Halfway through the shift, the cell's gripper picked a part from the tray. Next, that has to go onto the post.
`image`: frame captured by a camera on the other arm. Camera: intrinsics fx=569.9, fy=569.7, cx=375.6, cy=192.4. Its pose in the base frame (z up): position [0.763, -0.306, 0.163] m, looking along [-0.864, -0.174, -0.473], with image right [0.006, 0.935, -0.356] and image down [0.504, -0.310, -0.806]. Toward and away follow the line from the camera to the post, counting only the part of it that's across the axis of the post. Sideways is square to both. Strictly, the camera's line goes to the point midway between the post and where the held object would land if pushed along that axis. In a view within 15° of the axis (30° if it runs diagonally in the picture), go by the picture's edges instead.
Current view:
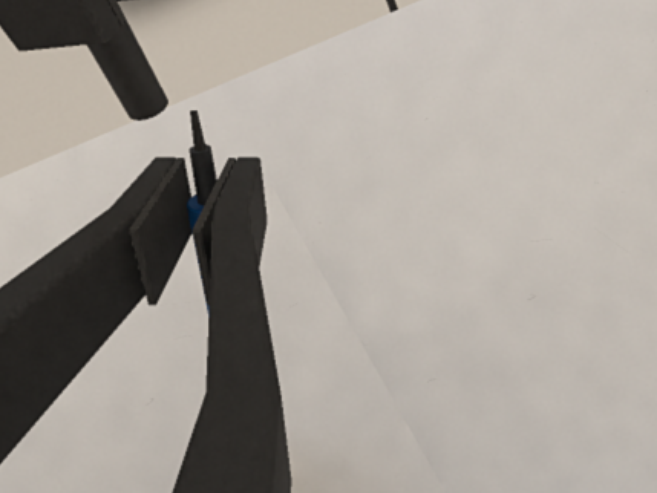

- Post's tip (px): (193, 111)
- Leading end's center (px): (149, 108)
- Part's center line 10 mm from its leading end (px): (130, 76)
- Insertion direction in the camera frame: [0.00, 0.86, 0.50]
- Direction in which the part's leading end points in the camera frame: [0.18, 0.71, 0.68]
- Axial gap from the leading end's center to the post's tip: 2 mm
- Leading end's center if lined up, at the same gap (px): (192, 105)
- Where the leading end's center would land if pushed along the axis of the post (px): (150, 114)
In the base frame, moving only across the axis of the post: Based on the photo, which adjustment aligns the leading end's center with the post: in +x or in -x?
-x
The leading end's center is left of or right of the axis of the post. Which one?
Left
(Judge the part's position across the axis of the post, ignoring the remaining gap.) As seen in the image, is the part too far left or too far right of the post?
Too far left
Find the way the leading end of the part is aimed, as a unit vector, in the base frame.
[-0.23, -0.17, -0.96]
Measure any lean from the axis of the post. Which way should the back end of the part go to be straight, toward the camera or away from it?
Away from the camera, by 9°.
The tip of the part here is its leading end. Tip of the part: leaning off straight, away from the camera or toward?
Away
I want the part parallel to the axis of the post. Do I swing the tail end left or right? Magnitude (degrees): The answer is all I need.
14° right
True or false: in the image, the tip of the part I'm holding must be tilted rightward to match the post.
False
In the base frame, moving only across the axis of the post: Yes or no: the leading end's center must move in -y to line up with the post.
No
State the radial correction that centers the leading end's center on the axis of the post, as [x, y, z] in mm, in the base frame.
[-2.2, 10.1, -3.8]
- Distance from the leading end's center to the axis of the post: 11 mm
